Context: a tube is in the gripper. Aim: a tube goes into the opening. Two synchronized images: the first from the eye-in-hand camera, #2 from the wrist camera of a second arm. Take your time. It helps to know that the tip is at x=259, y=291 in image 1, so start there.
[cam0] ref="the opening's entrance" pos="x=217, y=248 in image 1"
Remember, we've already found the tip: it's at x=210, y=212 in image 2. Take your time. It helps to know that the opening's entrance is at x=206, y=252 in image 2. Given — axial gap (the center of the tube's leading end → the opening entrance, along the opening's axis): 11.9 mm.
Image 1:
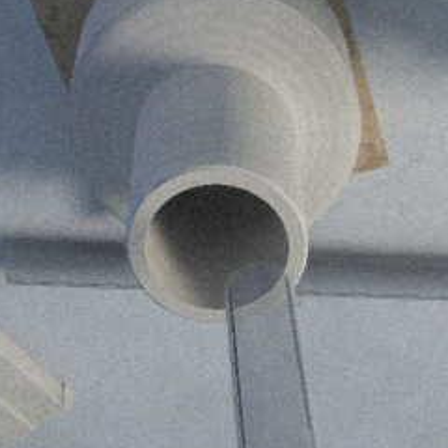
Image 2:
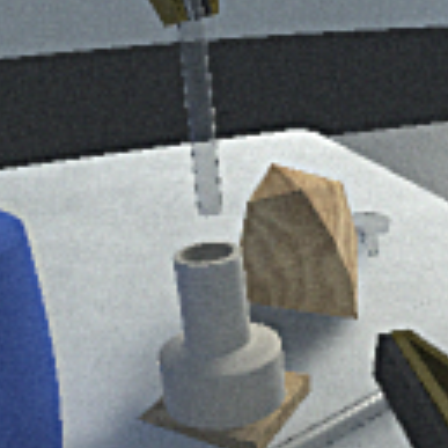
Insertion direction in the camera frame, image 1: [-0.13, -0.59, 0.80]
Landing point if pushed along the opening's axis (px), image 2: x=214, y=247
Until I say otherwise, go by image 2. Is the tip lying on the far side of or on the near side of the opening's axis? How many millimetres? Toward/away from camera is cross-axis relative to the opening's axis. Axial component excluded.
4.0 mm to the far side
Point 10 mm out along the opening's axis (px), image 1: x=217, y=291
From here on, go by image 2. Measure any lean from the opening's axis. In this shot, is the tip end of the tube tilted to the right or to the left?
It's tilted to the left.
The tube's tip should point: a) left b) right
b
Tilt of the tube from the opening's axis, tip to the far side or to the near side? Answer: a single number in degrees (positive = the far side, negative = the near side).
-1
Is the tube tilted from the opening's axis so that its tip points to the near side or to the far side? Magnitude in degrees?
1° to the near side
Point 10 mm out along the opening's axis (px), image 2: x=202, y=223
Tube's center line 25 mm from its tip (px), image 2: x=202, y=135
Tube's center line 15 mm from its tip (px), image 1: x=268, y=365
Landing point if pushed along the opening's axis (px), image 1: x=256, y=240
